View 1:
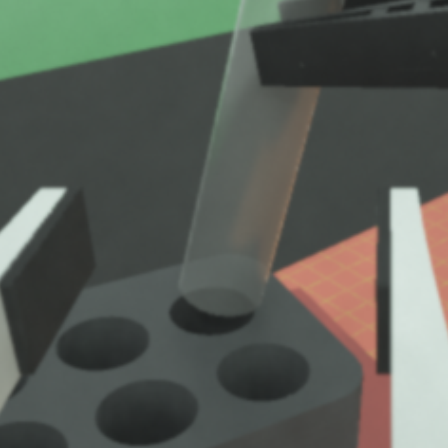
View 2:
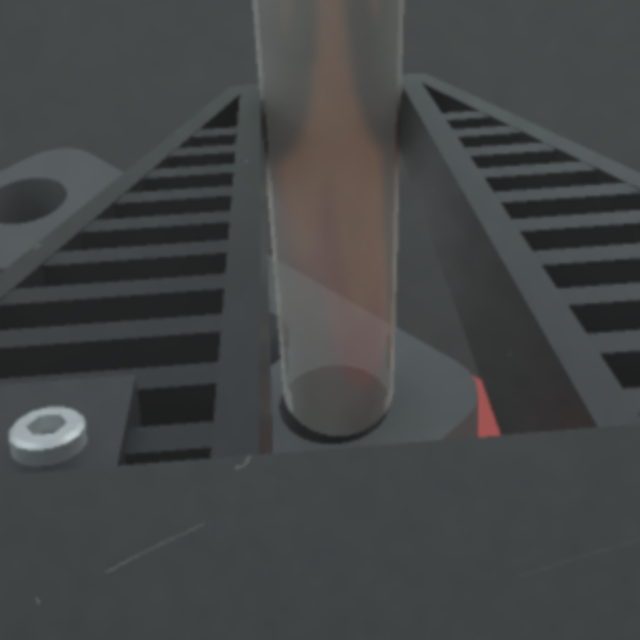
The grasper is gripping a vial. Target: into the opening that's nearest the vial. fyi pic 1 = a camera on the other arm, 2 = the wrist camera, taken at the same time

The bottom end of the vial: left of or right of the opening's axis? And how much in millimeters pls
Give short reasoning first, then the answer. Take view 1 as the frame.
Tip at (220, 293), opening at (212, 310)
Gap along the axis ≈ 4.9 mm
Pushed straight in, it lands at (220, 309)
Its miss has a component of 7.9 px right
Scale that way ≈ 3.97 px/mm
Offset = 7.9 / 3.97 = 2.0 mm
=> 2.0 mm right
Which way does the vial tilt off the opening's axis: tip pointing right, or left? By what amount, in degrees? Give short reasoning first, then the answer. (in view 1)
Tip at (220, 293)
50 mm back along its center line: (263, 117)
If it were straight, that would be at (216, 109)
The difference has a component of 47.2 px right
At about 4.43 px/mm, that's 47.2 / 4.43 = 10.7 mm
Its top leans asin(10.7 / 50) = 12° that way, so its tip points left
=> 12 degrees left
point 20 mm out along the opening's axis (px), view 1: (210, 243)
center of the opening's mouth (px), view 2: (334, 403)
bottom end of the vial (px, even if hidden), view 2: (338, 390)
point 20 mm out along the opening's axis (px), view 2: (327, 322)
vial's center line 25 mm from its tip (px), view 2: (336, 306)
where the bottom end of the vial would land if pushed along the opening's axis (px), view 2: (340, 409)
